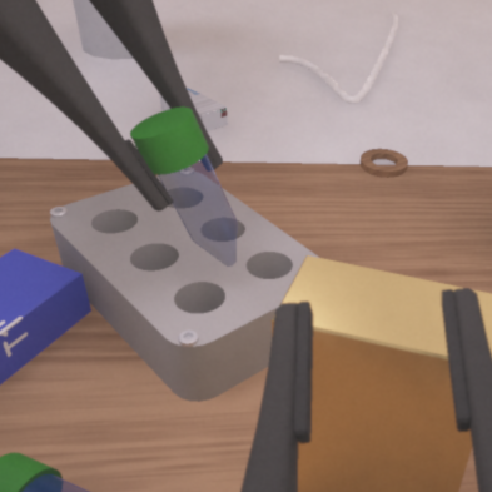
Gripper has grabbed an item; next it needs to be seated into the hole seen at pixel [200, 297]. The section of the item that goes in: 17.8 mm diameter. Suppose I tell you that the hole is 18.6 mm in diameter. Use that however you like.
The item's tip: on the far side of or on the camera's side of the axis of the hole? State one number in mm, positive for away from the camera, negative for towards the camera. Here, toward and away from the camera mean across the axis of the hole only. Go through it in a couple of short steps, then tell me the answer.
Leading end at (231, 262), hole at (200, 297)
Gap along the axis ≈ 6.9 mm
Pushed straight in, it lands at (231, 277)
Its miss has a component of 17.6 px away from the camera
Scale that way ≈ 1.65 px/mm
Offset = 17.6 / 1.65 = 10.7 mm
=> 10.7
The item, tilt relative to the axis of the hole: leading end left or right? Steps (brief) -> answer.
Leading end at (231, 262)
50 mm back along its center line: (173, 147)
If it were straight, that would be at (223, 143)
The difference has a component of 50.3 px left
At about 3.09 px/mm, that's 50.3 / 3.09 = 16.3 mm
Its back end leans asin(16.3 / 50) = 19° that way, so its leading end points right
=> right
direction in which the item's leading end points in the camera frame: [0.25, 0.76, 0.60]
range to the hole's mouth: 24.4 cm
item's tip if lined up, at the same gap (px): (198, 282)
